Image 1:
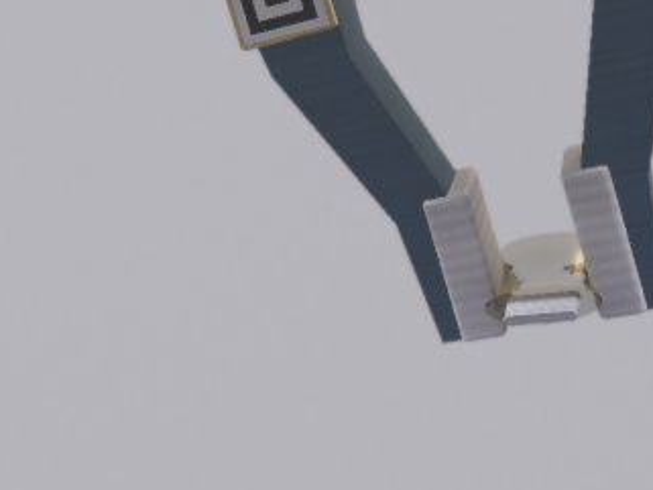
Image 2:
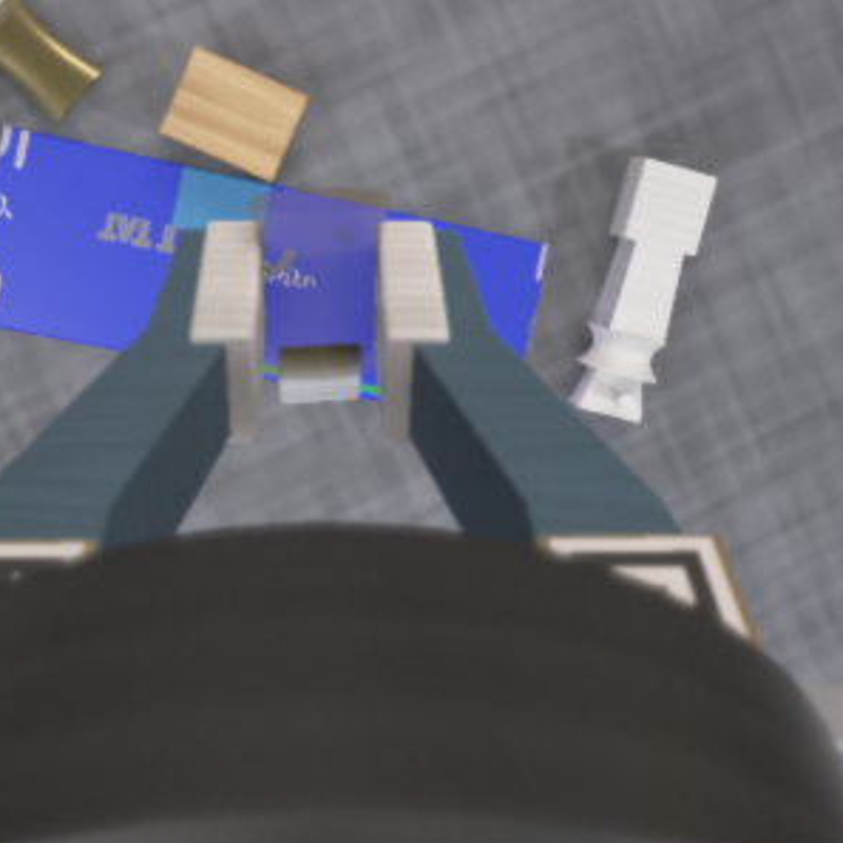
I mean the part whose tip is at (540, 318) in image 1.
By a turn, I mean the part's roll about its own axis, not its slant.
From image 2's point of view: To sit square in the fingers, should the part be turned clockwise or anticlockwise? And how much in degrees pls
5° clockwise
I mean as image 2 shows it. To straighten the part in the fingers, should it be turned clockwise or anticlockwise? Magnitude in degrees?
5° clockwise
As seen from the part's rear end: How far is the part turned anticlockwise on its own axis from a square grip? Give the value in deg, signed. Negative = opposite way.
5
